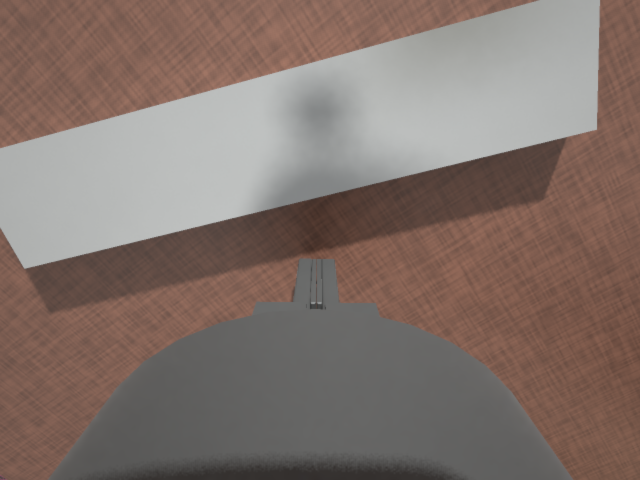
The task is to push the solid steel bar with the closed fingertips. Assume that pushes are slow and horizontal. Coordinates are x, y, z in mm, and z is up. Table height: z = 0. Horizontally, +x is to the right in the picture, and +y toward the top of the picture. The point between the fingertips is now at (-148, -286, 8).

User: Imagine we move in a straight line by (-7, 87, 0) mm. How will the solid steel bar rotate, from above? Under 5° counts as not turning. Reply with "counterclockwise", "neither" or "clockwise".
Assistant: counterclockwise
